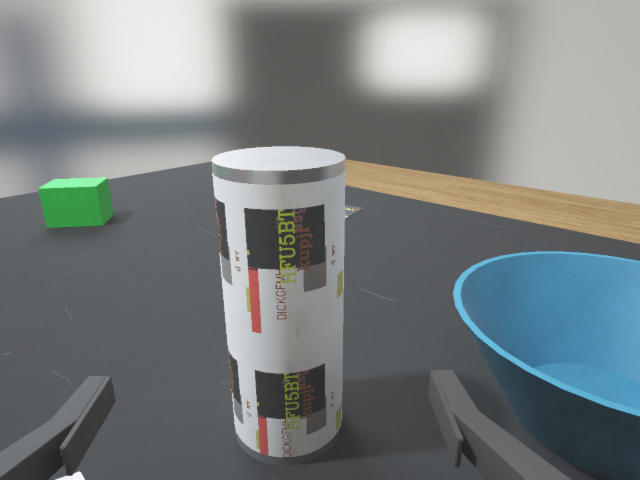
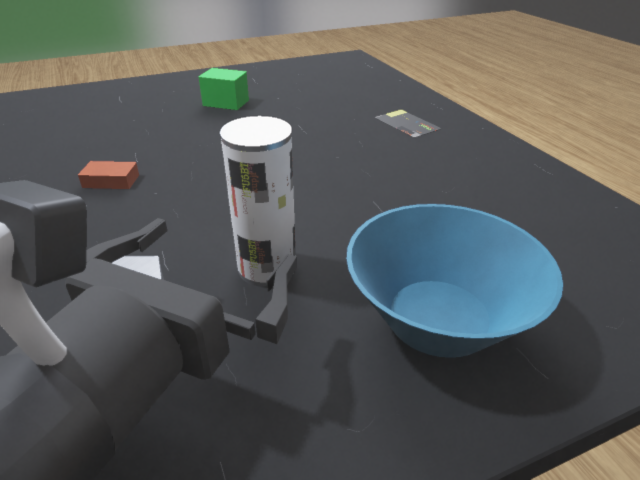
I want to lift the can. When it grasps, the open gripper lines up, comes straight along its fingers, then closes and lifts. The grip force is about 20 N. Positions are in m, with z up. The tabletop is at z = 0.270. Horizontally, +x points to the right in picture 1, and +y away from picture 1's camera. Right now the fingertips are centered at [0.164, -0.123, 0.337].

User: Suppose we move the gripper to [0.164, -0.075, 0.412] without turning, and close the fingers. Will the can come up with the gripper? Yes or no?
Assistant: No

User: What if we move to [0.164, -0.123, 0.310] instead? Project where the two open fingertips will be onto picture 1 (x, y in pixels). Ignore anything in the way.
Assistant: [126, 451] and [422, 445]

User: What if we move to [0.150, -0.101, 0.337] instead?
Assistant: [100, 350] and [378, 346]

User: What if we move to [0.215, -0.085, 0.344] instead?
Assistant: [275, 312] and [532, 308]
